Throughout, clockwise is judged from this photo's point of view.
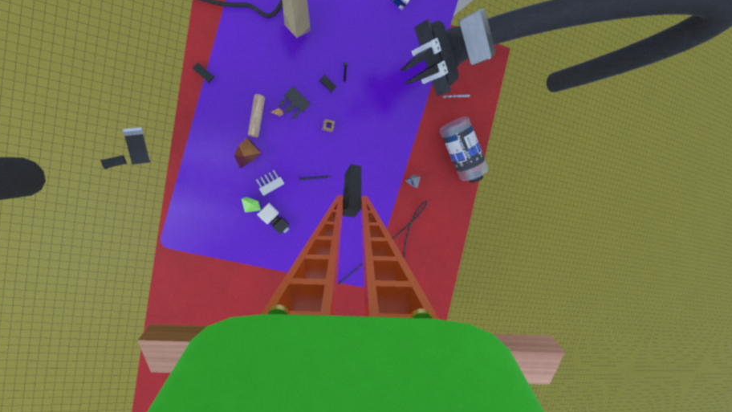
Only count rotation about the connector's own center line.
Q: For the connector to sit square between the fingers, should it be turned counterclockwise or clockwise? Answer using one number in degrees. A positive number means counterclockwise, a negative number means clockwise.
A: 17.6
